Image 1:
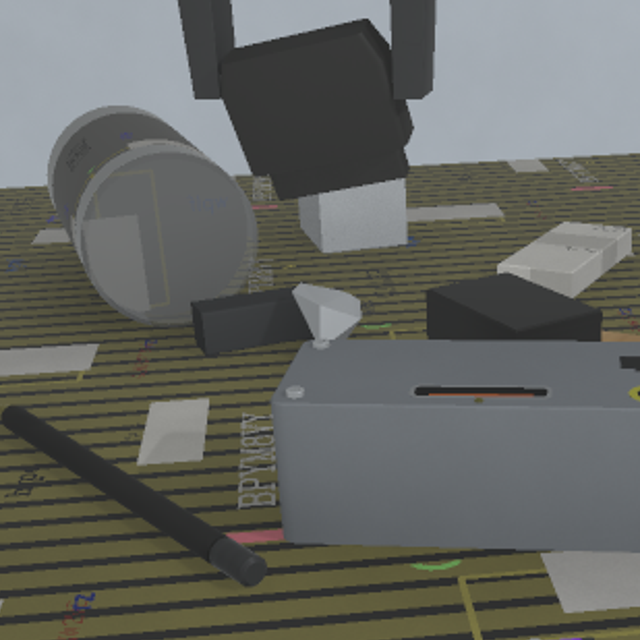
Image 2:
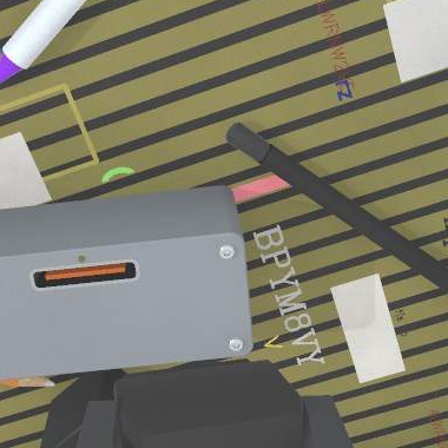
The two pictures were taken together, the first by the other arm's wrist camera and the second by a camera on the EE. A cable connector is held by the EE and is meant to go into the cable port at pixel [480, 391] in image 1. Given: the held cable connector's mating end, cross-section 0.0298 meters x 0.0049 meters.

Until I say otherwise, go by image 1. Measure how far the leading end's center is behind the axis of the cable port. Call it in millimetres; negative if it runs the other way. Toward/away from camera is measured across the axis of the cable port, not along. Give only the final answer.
6

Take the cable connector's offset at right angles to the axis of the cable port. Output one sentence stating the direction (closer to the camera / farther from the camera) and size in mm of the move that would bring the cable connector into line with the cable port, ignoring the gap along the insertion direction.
Move it 6 mm closer to the camera.

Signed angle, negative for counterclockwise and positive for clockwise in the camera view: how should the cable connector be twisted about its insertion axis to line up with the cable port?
-5°

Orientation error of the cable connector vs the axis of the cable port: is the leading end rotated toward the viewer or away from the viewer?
away

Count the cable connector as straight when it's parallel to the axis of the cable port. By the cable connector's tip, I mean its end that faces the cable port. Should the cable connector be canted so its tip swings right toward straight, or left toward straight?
Left

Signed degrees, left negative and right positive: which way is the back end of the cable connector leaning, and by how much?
-14°
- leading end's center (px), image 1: [343, 184]
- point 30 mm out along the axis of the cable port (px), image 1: [479, 263]
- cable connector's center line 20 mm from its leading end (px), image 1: [313, 97]
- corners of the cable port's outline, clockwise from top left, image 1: [415, 386], [547, 388], [547, 397], [413, 395]
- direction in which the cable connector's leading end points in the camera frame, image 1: [0.27, 0.75, 0.61]
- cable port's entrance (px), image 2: [84, 275]
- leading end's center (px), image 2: [187, 375]
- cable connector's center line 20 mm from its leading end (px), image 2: [208, 416]
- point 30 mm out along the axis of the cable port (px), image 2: [70, 335]
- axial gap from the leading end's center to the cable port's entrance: 47 mm
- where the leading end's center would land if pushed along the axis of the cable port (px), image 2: [183, 272]
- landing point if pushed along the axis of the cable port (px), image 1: [355, 385]

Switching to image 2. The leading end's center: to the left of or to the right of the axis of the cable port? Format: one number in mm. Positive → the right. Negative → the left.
29

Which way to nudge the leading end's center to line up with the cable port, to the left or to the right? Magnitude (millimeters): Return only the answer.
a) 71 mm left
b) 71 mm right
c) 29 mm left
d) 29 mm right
c
